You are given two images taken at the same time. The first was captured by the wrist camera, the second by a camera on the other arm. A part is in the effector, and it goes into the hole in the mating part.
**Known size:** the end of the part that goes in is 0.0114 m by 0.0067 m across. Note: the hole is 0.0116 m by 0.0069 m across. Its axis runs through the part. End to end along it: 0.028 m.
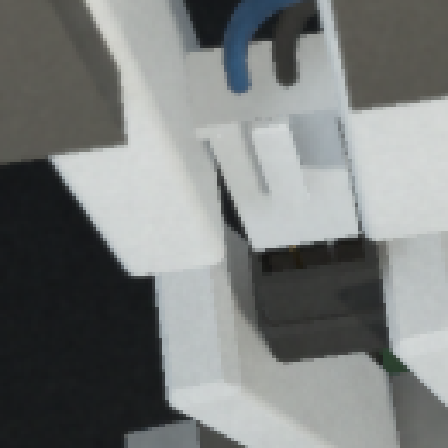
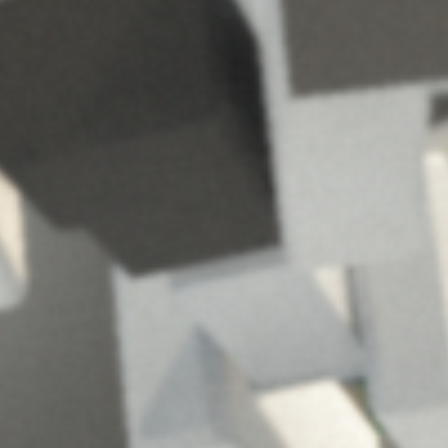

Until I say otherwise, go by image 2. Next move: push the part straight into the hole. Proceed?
Yes. It's lined up and straight, so push it straight in.
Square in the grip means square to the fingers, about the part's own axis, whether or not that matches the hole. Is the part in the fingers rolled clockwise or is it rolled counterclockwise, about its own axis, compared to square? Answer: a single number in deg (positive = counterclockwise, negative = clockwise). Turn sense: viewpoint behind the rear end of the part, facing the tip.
0
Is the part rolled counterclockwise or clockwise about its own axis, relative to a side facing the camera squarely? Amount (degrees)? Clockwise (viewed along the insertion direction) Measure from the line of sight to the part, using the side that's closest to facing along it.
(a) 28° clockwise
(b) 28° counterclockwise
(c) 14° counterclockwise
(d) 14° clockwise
b
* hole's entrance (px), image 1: (310, 237)
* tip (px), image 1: (303, 214)
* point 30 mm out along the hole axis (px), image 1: (269, 101)
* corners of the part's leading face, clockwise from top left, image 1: (247, 193), (351, 178), (360, 236), (254, 251)
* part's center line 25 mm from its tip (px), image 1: (267, 95)
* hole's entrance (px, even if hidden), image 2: (207, 204)
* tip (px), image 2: (231, 235)
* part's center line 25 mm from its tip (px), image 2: (309, 339)
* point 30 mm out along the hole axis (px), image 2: (306, 335)
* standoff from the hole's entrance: 6.1 mm
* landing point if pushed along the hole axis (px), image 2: (207, 204)
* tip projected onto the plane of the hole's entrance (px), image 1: (310, 237)
